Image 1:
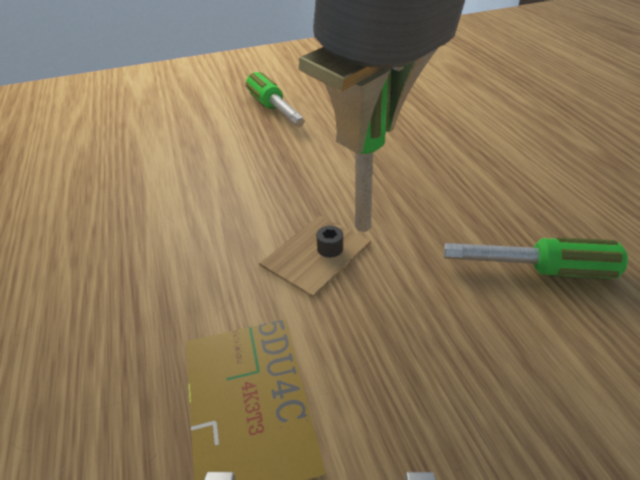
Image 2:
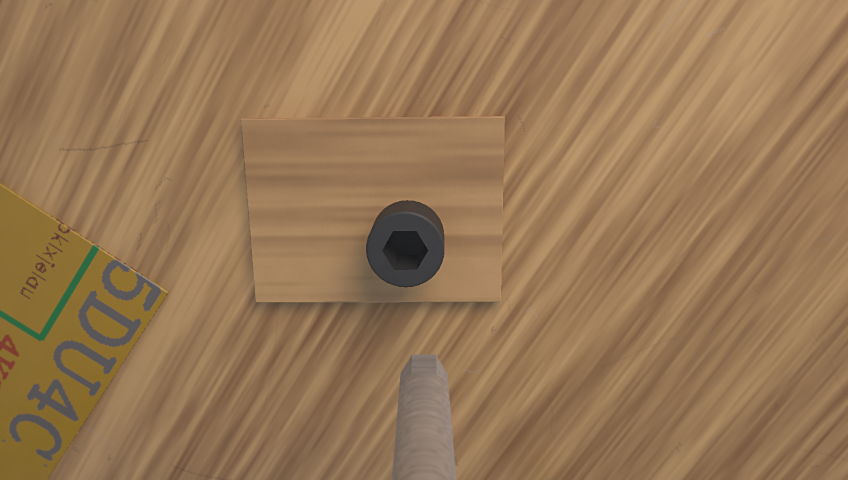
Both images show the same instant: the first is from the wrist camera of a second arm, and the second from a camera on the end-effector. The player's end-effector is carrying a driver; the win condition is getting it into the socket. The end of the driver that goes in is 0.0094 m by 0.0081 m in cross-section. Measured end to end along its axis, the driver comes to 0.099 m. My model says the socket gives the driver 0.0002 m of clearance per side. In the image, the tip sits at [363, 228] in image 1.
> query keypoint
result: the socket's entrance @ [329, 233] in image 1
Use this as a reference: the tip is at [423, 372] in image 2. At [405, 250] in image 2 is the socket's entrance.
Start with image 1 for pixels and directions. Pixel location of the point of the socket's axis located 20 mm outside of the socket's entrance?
[329, 208]

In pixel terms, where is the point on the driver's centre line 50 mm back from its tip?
[364, 151]

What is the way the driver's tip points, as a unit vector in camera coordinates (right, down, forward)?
[0.05, 0.77, 0.64]

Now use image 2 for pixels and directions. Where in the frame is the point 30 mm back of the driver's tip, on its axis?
[423, 453]

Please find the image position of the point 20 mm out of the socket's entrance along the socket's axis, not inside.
[399, 280]

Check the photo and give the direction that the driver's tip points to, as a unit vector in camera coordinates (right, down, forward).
[0.00, -0.22, 0.97]

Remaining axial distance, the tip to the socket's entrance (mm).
13.1 mm

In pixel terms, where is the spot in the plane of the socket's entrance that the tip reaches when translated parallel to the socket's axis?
[425, 345]

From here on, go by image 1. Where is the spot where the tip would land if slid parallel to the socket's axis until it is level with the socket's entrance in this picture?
[362, 244]

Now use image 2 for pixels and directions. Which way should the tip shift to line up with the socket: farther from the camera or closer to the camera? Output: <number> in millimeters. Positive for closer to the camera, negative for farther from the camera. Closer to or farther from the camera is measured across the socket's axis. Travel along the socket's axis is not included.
+21.0

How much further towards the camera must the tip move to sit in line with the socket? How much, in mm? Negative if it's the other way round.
+21.0

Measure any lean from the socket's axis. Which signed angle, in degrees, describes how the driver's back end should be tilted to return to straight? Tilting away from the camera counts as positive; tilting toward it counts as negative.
+2.2°

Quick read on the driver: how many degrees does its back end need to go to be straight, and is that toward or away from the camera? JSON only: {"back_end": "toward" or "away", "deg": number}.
{"back_end": "away", "deg": 2.2}

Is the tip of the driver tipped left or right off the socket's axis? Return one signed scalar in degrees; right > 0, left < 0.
-1.2

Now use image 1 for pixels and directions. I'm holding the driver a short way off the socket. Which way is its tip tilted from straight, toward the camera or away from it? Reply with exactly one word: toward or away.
toward

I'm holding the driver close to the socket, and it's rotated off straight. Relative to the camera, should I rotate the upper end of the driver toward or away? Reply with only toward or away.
toward
